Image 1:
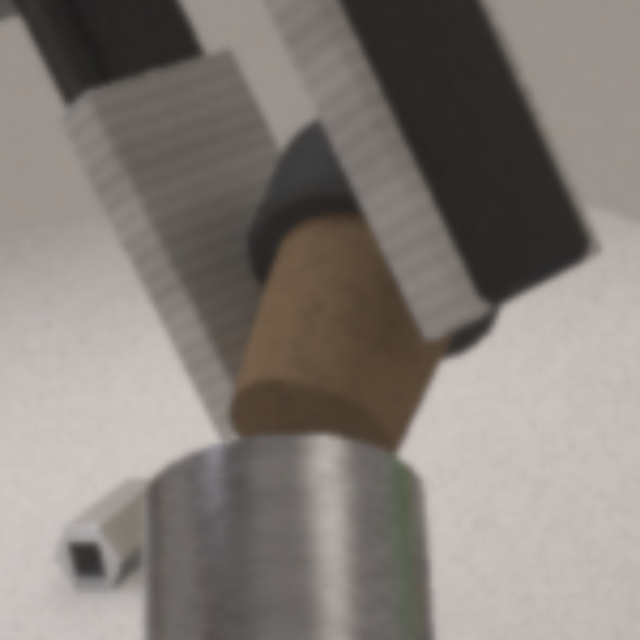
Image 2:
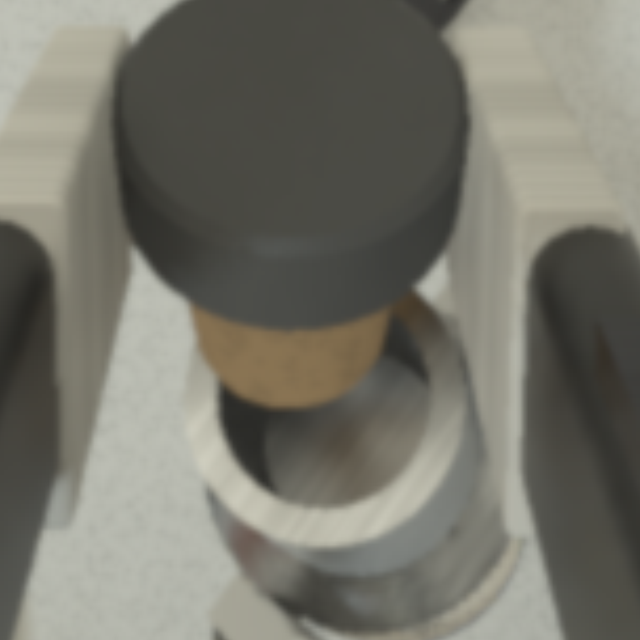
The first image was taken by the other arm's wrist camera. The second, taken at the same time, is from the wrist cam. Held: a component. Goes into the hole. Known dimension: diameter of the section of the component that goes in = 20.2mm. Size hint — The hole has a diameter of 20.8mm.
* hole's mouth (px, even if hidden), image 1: (284, 503)
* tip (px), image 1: (310, 436)
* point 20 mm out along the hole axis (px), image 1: (279, 325)
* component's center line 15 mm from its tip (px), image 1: (354, 324)
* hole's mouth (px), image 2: (322, 393)
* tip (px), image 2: (289, 318)
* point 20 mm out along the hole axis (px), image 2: (293, 350)
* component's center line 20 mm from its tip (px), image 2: (289, 189)
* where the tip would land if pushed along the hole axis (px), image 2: (303, 340)
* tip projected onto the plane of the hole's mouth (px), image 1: (313, 523)
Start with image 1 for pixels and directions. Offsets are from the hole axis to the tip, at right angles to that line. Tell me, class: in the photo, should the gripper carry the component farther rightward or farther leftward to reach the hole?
It should carry it farther leftward.
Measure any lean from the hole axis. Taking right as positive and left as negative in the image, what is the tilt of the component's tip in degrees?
-19°
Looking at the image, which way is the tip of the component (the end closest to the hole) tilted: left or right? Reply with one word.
left
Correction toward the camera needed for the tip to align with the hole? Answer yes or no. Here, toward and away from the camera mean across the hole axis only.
yes
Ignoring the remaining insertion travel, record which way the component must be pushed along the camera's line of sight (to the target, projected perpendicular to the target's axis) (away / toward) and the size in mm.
Toward, 5 mm
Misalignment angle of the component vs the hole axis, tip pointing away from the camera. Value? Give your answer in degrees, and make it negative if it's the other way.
-6
